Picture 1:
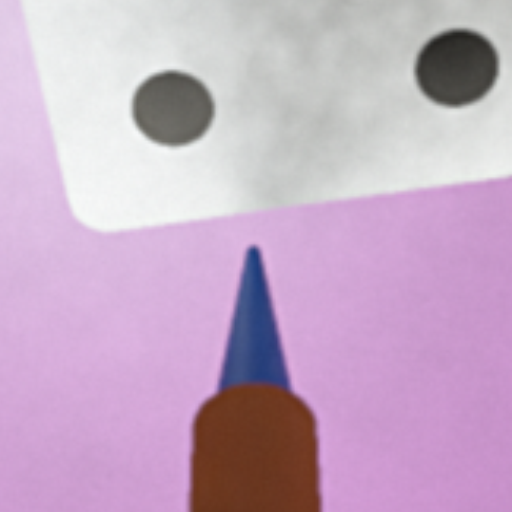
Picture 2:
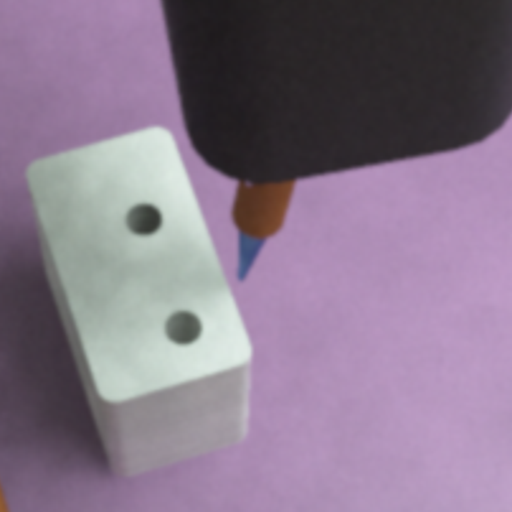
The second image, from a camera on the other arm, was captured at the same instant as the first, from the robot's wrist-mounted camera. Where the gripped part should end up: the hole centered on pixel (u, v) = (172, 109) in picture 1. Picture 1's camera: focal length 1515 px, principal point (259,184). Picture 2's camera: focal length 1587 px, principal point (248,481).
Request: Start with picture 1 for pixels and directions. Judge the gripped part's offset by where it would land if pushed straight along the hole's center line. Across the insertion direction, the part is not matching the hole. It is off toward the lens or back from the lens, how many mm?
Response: Back from the lens, 11.2 mm.

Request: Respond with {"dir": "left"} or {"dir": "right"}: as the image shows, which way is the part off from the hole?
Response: {"dir": "right"}

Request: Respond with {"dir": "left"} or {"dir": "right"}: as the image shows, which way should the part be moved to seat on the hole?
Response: {"dir": "left"}

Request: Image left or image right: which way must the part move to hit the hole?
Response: Image left

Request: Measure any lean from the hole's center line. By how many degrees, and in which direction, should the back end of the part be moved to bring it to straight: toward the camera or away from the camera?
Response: 7°, toward the camera

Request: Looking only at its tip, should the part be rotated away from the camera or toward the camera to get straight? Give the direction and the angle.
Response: Away from the camera, 7°

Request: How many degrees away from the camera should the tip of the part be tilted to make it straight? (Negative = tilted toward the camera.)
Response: 7°
